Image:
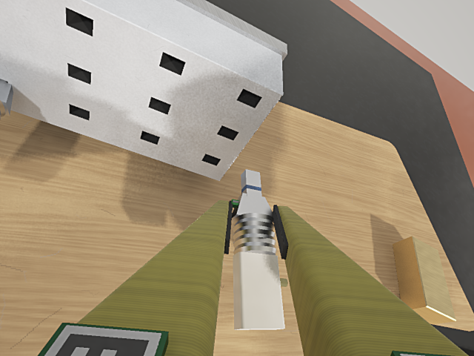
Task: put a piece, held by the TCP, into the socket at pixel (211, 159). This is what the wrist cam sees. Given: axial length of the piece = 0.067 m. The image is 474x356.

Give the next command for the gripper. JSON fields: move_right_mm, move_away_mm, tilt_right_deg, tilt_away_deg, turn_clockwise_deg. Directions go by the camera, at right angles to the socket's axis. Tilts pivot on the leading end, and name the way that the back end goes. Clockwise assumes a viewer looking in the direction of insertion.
{"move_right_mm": -20.8, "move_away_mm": 7.8, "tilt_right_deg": -7, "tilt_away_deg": -6, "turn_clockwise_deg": 0}
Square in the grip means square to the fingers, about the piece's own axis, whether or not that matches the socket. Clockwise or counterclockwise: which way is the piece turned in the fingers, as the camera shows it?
clockwise
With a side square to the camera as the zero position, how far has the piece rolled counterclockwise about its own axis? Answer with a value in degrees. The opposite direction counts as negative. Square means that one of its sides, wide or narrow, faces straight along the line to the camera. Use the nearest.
-29
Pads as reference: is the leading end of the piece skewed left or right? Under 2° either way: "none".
Left
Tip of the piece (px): [250, 173]
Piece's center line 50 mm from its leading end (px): [256, 279]
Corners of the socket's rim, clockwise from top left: [205, 153], [221, 159], [216, 166], [201, 160]
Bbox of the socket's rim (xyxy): [201, 153, 221, 166]
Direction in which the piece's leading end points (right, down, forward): [-0.03, -0.86, 0.52]
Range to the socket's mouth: 15.0 cm
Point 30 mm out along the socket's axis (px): [202, 207]
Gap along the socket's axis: 11.9 mm
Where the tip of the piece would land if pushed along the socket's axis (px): [251, 155]
